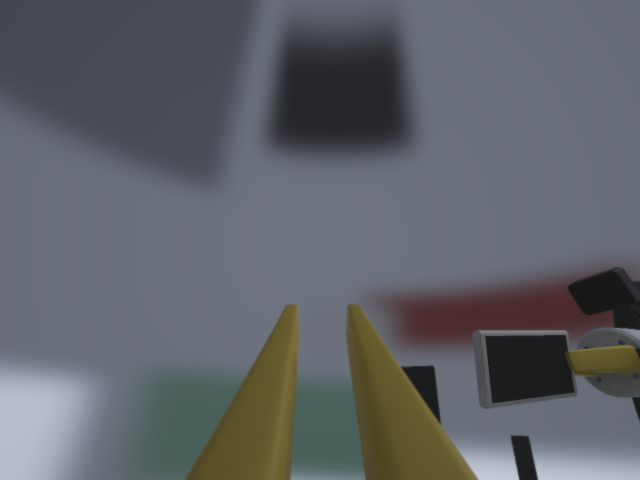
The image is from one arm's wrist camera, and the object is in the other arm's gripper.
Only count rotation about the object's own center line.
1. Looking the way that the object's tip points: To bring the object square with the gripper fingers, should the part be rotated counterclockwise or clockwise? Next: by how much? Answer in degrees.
clockwise, 13 deg
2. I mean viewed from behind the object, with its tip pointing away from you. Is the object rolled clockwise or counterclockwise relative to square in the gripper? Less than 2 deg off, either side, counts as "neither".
counterclockwise
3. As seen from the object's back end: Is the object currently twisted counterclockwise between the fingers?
yes
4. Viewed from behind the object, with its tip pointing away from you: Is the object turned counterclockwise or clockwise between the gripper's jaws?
counterclockwise
